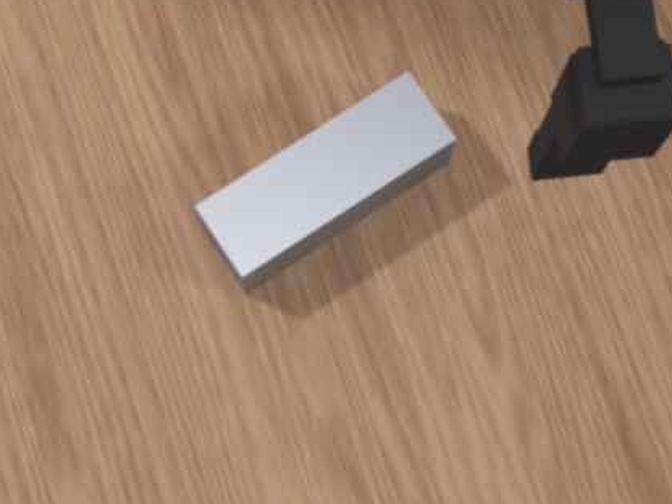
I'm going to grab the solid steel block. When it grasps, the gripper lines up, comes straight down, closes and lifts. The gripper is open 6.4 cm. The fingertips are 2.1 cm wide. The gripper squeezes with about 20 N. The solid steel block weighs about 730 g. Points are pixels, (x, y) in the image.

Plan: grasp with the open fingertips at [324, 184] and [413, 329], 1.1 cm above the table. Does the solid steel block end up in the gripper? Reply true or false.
false
